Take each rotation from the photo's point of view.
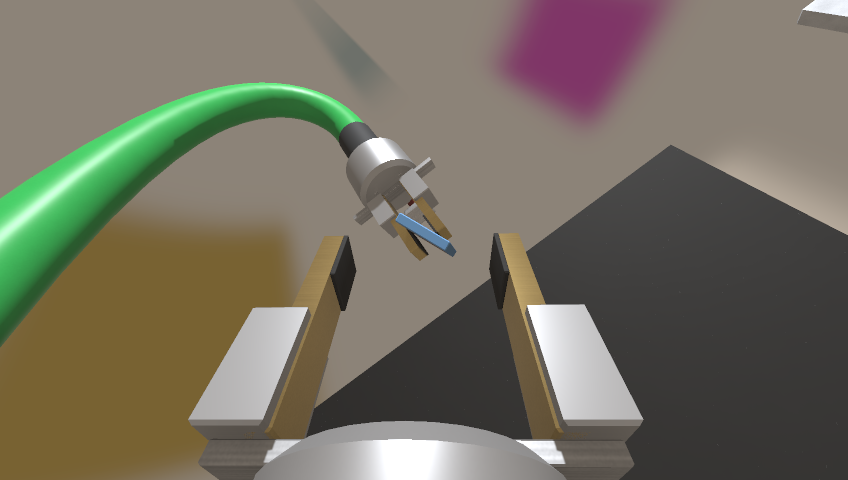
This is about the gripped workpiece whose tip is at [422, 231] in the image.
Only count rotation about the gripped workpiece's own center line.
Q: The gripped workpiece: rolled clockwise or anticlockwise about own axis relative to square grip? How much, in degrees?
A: 22° anticlockwise

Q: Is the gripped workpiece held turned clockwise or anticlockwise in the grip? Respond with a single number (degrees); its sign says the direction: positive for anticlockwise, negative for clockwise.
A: 22
